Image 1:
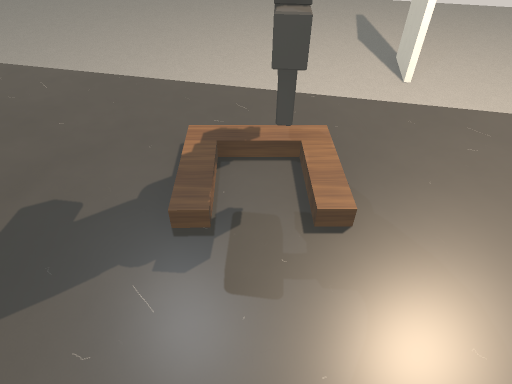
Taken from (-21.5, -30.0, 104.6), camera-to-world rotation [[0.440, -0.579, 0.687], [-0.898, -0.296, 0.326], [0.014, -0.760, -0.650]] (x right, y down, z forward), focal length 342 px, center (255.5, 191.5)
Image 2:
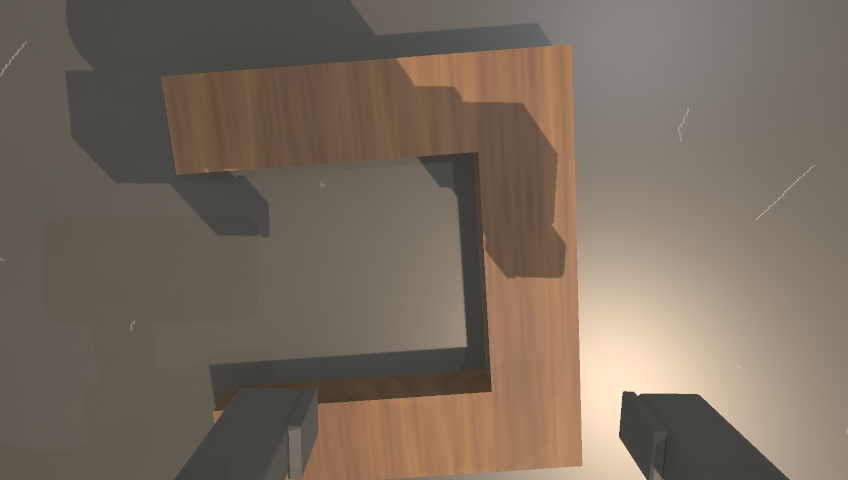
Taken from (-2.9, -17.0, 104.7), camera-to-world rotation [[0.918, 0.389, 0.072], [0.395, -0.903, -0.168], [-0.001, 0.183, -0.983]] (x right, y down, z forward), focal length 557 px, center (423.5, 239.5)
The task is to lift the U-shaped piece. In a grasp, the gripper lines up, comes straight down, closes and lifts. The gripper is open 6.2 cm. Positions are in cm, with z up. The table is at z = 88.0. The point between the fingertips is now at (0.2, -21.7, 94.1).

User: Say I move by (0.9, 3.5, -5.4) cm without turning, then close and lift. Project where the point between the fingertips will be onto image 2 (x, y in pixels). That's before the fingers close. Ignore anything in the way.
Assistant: (532, 231)

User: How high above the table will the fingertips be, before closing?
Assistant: 0.7 cm

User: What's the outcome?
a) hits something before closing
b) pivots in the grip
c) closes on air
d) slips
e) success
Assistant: e

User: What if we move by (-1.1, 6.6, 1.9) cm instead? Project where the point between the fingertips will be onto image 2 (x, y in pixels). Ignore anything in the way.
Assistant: (589, 74)

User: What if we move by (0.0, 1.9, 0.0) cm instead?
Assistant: (508, 329)
